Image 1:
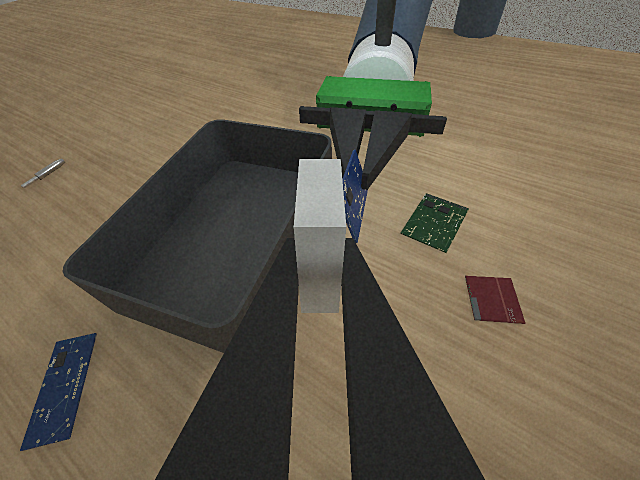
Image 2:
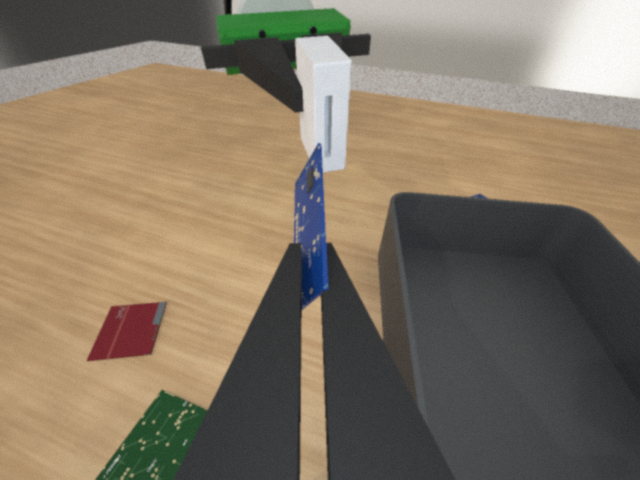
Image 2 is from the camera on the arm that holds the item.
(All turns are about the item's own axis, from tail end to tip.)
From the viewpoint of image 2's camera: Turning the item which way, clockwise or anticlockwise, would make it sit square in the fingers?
anticlockwise

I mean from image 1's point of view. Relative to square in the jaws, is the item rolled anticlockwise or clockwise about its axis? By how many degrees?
24 deg anticlockwise

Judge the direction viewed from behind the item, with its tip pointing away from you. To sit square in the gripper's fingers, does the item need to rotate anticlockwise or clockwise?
anticlockwise
